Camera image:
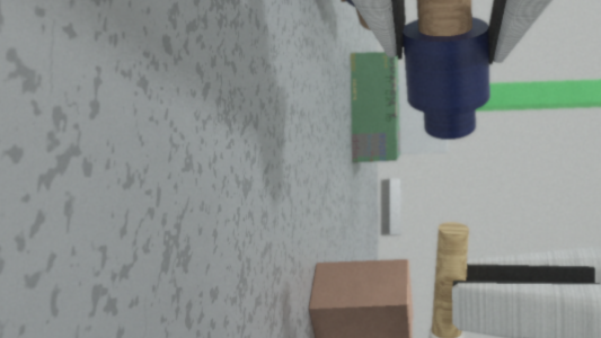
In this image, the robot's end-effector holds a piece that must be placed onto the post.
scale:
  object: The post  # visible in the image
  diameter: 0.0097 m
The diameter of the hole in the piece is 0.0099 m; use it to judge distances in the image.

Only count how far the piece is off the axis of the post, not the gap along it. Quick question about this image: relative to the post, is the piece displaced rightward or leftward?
It's displaced leftward.
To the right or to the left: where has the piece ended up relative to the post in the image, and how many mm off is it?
To the left, 3 mm
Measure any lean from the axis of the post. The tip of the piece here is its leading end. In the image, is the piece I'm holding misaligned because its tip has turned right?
Yes
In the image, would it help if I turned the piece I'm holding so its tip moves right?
No
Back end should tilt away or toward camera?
away
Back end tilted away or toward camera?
toward
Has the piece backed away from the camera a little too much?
No
